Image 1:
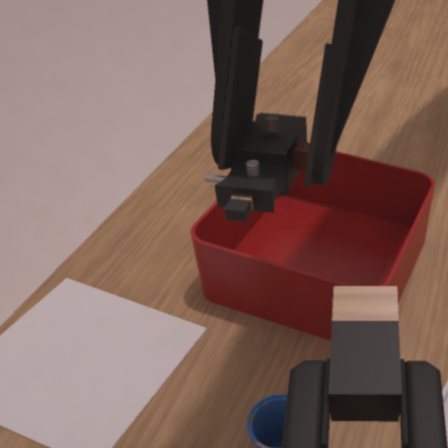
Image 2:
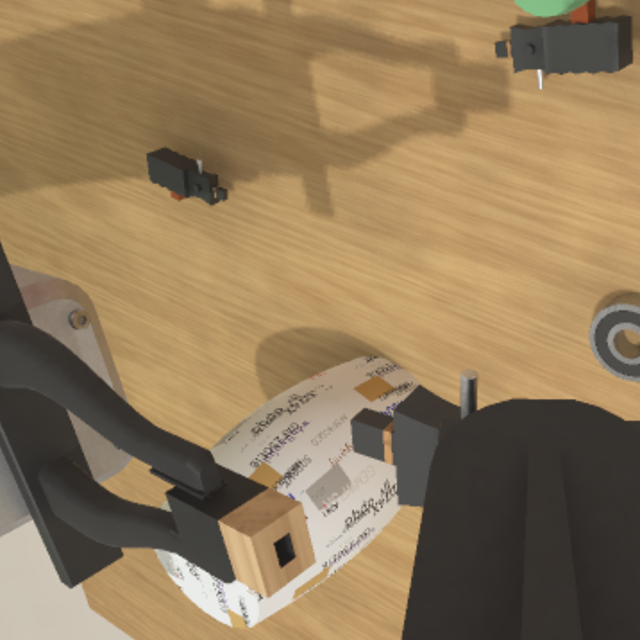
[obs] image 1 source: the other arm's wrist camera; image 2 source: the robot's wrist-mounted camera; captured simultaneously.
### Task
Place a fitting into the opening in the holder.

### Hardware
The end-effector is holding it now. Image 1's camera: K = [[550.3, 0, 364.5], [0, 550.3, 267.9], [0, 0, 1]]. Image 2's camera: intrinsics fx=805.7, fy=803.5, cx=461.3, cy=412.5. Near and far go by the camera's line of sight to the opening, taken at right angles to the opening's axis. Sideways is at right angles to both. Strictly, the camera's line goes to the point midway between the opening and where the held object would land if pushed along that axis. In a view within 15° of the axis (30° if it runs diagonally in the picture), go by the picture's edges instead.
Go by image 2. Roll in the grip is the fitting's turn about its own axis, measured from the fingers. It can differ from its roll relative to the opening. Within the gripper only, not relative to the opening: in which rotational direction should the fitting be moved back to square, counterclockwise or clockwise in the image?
Counterclockwise

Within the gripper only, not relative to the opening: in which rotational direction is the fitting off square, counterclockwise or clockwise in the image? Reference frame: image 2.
Clockwise

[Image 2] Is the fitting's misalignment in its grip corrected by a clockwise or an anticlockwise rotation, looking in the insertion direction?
Anticlockwise

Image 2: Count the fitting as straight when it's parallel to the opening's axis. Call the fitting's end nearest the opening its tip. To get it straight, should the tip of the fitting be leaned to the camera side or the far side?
Lean it 13° to the far side.

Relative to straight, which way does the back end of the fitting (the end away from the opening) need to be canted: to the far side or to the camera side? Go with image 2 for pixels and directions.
Camera side

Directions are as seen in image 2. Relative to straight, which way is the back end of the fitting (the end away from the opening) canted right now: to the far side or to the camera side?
Far side

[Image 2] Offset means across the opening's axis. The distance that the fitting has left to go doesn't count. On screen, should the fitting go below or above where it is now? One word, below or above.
below

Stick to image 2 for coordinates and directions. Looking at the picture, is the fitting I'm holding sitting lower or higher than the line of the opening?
higher

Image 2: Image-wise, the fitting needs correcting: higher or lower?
Lower

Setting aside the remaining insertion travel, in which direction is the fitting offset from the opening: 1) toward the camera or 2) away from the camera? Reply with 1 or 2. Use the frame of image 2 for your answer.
1
